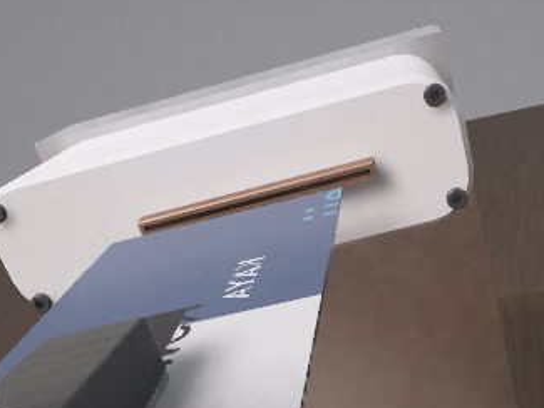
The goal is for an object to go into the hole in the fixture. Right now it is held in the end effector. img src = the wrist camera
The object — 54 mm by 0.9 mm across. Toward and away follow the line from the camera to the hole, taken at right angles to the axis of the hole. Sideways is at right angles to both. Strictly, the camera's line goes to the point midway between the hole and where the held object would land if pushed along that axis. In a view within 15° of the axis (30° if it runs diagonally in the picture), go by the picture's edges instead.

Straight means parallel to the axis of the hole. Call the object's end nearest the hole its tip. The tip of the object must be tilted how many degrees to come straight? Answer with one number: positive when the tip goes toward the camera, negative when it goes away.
-3°

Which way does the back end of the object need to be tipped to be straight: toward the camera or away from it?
The back end needs to be tipped toward the camera.

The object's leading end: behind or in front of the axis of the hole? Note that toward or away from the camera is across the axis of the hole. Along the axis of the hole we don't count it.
behind
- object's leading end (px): [224, 217]
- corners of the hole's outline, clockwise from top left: [147, 225], [364, 169], [366, 174], [149, 230]
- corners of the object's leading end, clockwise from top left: [116, 241], [336, 188], [337, 192], [118, 245]
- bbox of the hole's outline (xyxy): [147, 169, 366, 230]
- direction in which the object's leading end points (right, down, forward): [0.02, -0.47, 0.88]
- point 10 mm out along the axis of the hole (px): [248, 214]
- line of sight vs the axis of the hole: 19°
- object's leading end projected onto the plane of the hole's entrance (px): [230, 206]
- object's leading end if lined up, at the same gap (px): [250, 211]
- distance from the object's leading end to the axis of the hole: 6 mm
